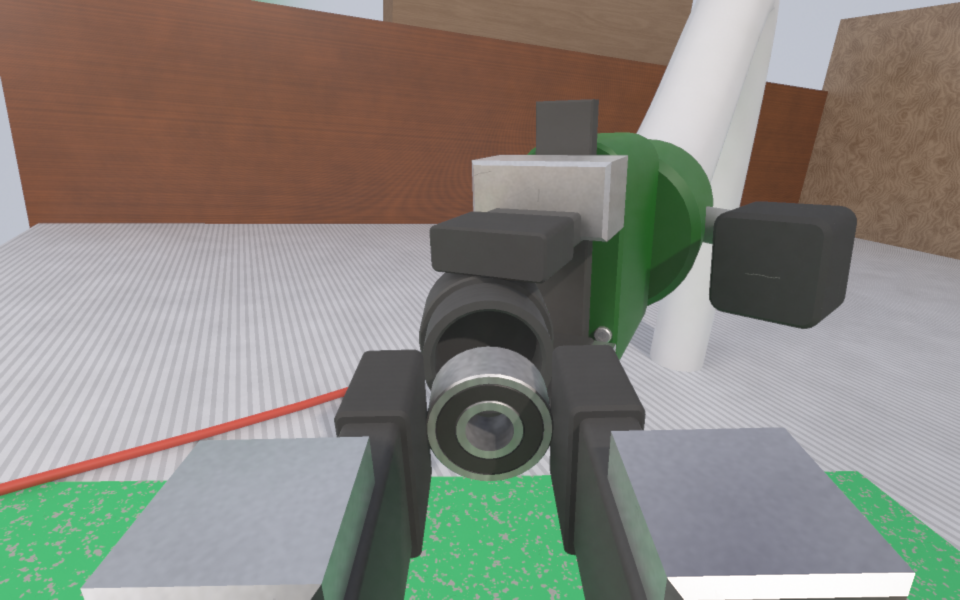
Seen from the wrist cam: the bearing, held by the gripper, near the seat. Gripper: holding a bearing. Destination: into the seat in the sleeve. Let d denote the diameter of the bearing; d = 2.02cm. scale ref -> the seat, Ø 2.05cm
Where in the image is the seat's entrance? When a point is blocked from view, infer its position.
(488, 363)
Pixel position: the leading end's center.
(488, 398)
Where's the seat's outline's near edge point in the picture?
(484, 312)
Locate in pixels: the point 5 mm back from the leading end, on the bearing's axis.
(489, 415)
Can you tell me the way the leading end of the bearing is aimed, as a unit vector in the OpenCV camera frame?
[0.00, -0.37, 0.93]
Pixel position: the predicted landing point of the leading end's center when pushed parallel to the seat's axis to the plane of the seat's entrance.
(487, 375)
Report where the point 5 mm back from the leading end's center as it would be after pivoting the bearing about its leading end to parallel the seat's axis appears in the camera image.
(489, 414)
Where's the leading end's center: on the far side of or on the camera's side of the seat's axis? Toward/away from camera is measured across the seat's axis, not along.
Far side
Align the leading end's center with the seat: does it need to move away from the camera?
No
